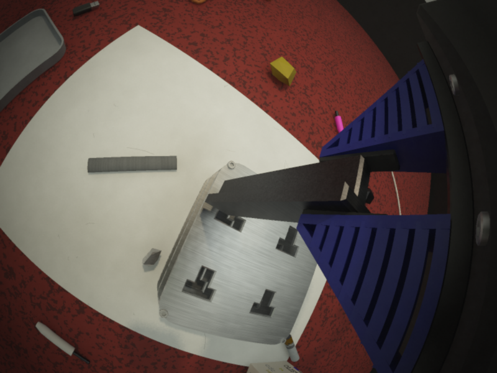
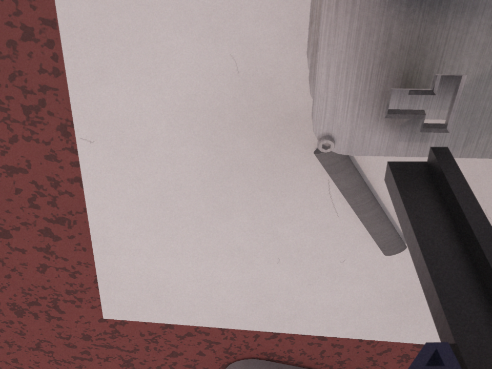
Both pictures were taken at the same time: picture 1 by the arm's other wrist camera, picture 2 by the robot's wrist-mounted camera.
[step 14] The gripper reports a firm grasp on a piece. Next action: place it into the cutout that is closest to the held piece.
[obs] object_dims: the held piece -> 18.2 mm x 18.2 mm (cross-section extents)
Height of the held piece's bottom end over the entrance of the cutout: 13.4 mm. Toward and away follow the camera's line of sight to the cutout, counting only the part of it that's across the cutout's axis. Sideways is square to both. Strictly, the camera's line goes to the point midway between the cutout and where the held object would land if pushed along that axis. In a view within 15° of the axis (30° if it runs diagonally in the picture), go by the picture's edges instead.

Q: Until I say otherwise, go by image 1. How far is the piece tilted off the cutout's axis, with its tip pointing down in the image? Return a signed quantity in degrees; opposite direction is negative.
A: -7
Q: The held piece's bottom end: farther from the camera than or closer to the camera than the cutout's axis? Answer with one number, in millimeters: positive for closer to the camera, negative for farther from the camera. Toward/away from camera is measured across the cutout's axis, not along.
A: 11
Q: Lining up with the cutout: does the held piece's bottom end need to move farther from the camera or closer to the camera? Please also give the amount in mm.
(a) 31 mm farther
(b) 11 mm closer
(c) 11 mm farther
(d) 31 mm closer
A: c
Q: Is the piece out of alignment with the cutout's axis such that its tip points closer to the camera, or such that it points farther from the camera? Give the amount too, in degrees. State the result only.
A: Closer, 5°
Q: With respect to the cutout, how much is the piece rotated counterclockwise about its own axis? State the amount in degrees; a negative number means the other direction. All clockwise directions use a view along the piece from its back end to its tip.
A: 0
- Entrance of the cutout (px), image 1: (234, 211)
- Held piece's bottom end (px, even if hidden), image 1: (222, 195)
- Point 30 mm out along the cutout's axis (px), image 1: (253, 208)
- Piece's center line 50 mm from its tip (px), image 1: (273, 192)
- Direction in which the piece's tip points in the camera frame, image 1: [-0.54, 0.06, 0.84]
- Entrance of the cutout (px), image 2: (422, 104)
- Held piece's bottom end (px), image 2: (413, 169)
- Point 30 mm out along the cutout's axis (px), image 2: (442, 166)
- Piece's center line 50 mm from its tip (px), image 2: (460, 278)
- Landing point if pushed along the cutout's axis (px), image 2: (406, 143)
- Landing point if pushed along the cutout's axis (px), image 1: (215, 198)
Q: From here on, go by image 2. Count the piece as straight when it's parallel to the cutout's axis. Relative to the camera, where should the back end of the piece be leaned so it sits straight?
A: Away from the camera
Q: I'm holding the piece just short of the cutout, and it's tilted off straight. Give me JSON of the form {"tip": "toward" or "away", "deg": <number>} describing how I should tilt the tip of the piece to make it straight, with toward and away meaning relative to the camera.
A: {"tip": "toward", "deg": 7}
